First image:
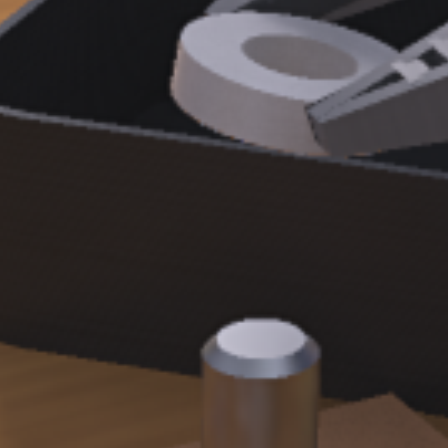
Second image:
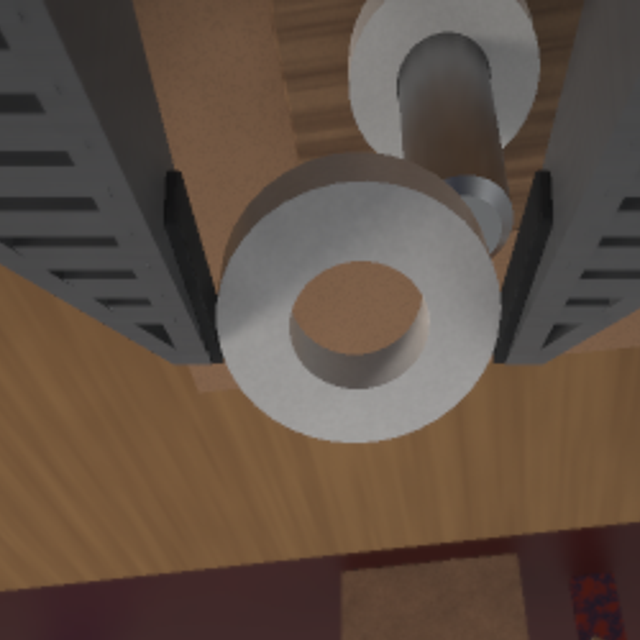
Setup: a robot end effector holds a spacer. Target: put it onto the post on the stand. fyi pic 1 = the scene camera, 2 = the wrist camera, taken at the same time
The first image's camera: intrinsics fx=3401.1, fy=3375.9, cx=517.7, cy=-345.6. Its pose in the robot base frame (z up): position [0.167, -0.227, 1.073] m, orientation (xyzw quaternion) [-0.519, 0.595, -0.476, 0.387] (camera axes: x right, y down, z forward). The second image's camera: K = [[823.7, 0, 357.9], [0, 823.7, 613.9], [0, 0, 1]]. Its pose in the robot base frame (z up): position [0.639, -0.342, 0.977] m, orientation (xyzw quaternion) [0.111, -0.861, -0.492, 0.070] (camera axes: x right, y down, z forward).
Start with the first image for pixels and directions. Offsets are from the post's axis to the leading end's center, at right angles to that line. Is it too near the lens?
No
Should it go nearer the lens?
Yes
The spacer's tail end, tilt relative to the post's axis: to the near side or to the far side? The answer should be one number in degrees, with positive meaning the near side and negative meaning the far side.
-1
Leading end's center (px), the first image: [289, 108]
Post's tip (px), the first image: [261, 338]
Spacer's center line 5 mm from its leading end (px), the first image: [296, 76]
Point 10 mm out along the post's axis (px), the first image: [262, 273]
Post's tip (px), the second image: [461, 233]
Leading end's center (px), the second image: [356, 295]
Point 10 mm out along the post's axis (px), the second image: [466, 275]
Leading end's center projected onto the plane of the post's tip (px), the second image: [354, 171]
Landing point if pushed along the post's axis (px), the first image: [286, 280]
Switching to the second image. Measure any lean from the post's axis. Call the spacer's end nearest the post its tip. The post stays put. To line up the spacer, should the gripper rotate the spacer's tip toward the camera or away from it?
Rotate the tip 9° toward the camera.
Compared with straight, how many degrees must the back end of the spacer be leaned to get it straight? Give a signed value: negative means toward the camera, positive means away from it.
+9°
